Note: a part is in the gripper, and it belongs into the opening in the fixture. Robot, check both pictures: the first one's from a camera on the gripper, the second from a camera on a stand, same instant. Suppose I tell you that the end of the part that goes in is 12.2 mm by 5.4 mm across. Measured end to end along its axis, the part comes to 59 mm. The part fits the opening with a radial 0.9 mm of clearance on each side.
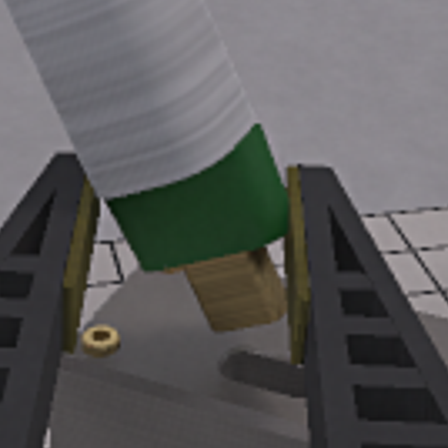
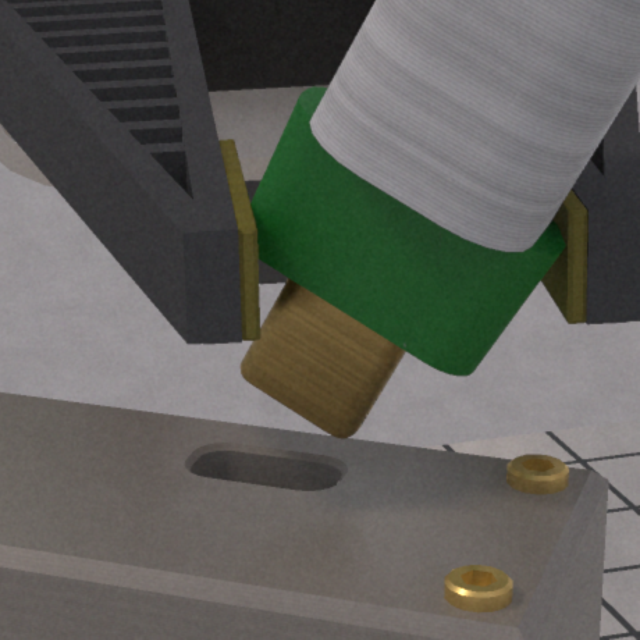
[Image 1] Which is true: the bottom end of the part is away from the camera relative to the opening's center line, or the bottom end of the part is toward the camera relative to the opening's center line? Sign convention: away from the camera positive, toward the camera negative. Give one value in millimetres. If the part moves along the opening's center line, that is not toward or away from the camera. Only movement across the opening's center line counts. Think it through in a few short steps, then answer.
Image 1: bottom at (251, 318), opening at (270, 371)
Image 2: bottom at (298, 398), opening at (265, 466)
Let g be the gap along the axis, d the offset away from image 1's camera, and s the offset to the right in image 1
s ≈ -2.9 mm
In image 1 it looks 6.9 mm out along the axis: 0.8 g + 0.6 d + 0.01 s = 6.9
In image 2 it looks 6.1 mm out along the axis: 0.91 g - 0.41 d - 0.01 s = 6.1
Solving: g = 7.4 mm, d = 1.7 mm
Final answer: +1.7

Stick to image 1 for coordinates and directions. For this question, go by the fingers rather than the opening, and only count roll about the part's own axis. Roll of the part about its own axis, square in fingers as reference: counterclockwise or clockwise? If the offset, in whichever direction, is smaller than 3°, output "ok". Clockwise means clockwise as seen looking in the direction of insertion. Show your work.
Across its bottom, its midline runs from (217, 324) to (287, 311)
Square in the fingers, that would run from (213, 333) to (290, 302)
So it's rolled about 26° clockwise
Final answer: Clockwise

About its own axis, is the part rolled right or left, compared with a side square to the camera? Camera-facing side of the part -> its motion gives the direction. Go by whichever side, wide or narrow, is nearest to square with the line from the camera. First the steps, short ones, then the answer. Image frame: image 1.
Across its bottom, its midline runs from (217, 324) to (287, 311)
Square to the camera, that would run from (214, 336) to (289, 299)
So it's rolled about 35° left
Final answer: Left

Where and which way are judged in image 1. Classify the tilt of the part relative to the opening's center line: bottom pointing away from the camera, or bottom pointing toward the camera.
Toward

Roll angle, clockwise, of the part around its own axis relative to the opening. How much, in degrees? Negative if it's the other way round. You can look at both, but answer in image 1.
+1

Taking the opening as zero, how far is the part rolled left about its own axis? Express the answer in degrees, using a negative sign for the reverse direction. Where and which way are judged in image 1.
+1

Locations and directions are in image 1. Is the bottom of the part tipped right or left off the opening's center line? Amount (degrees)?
Right, 26°

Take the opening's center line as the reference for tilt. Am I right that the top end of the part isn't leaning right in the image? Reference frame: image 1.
Yes

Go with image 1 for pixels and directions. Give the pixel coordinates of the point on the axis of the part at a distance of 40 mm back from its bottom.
(133, 61)

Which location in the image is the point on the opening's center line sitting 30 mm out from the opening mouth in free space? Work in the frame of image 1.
(279, 180)

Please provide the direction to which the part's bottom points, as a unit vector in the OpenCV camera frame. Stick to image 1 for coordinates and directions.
[0.40, 0.90, 0.16]

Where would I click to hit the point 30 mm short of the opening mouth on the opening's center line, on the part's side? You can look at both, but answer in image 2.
(265, 155)

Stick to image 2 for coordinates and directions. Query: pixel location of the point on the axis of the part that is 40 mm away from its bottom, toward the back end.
(515, 26)

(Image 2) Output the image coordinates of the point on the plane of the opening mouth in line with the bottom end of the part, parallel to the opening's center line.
(297, 473)

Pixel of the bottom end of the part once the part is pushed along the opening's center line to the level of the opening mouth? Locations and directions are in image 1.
(249, 362)

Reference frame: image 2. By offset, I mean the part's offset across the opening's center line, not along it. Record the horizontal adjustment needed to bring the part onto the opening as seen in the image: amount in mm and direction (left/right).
2.9 mm left

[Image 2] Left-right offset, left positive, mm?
-2.9 mm
